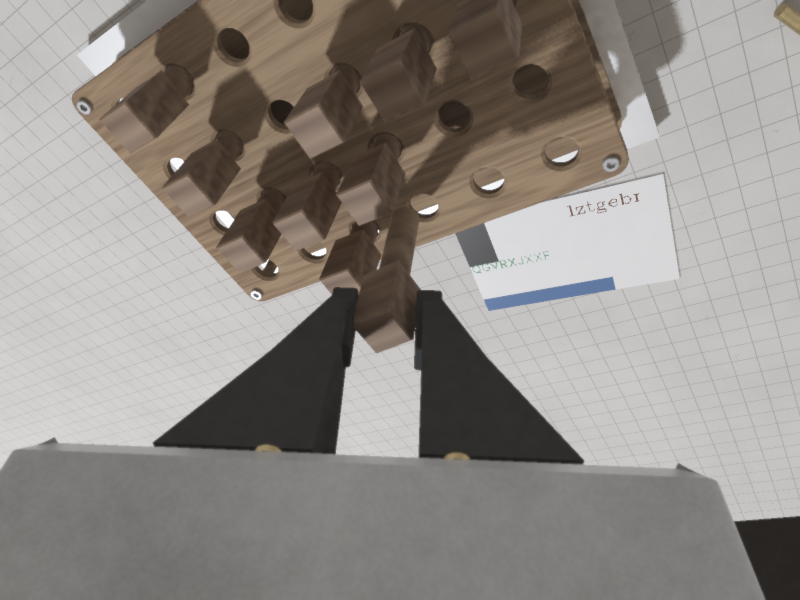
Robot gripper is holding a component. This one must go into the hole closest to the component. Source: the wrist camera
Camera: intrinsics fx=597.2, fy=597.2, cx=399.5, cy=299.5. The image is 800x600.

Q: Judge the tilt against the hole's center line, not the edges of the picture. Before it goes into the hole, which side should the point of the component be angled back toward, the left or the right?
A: It should be angled back toward the right.
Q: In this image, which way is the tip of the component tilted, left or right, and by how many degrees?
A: Left, 3 degrees
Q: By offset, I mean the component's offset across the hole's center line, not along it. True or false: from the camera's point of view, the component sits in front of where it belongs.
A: True
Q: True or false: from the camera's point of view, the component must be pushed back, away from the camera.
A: True
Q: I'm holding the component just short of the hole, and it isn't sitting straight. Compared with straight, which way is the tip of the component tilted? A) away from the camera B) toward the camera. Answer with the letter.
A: A
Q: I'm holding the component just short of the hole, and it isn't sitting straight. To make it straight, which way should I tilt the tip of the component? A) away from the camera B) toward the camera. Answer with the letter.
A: B
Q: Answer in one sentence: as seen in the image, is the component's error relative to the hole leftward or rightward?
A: Its error is leftward.
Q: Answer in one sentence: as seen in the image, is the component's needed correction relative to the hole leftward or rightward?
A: Its needed correction is rightward.
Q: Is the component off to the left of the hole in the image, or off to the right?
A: It's off to the left.
